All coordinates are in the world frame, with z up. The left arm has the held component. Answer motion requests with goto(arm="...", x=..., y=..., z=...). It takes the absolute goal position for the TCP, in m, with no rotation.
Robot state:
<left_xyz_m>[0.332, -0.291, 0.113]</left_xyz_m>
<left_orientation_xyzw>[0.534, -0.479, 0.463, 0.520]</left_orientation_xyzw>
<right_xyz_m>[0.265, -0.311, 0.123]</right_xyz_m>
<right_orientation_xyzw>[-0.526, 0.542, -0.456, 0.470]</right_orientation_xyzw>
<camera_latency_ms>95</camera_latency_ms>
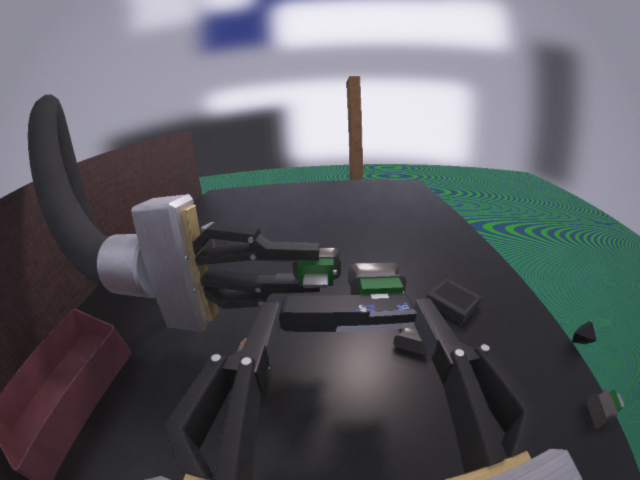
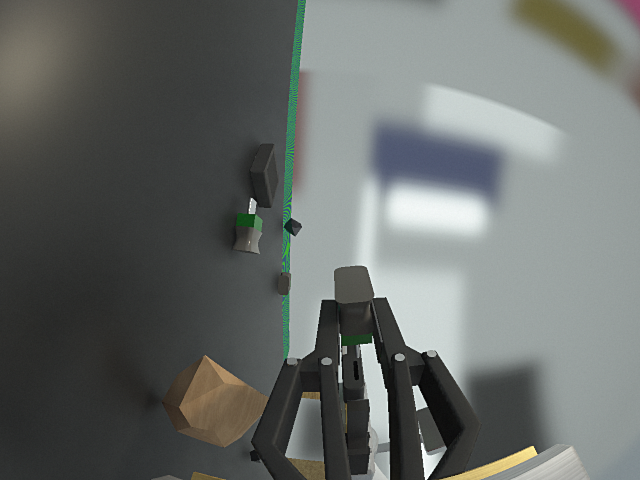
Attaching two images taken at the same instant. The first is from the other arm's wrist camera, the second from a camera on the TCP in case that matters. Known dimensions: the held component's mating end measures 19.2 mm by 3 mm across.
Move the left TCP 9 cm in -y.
goto(arm="left", x=0.332, y=-0.381, z=0.113)
